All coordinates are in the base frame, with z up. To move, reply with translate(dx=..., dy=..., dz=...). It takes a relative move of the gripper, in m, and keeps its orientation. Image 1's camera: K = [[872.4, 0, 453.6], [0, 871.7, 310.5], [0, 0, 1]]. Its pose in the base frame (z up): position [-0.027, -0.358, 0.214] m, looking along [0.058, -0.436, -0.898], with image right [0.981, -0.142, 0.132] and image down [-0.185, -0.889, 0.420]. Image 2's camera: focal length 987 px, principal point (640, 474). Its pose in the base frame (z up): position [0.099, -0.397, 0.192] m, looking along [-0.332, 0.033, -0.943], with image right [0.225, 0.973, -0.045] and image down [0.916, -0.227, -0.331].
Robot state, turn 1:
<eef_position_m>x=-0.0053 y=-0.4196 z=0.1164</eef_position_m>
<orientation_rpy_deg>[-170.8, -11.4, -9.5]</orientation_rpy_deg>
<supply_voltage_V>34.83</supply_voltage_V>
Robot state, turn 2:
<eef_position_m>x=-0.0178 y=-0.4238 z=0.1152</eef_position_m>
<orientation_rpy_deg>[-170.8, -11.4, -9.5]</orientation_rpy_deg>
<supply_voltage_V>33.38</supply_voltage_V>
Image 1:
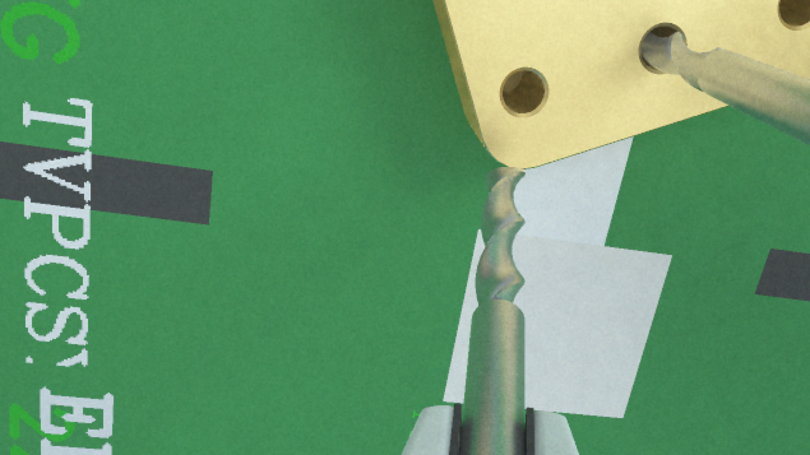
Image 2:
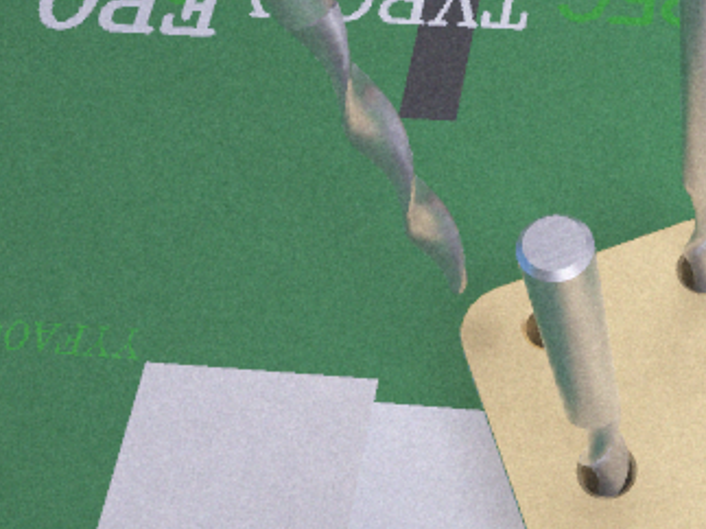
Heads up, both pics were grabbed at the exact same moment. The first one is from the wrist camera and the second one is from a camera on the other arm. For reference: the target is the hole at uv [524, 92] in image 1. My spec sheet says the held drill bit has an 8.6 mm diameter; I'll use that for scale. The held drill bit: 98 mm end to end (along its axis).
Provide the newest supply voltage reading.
33.38 V

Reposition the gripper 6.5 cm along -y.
translate(dx=0.0000, dy=-0.0650, dz=0.0000)

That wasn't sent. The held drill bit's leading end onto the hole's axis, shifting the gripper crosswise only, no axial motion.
translate(dx=0.0079, dy=0.0141, dz=0.0000)
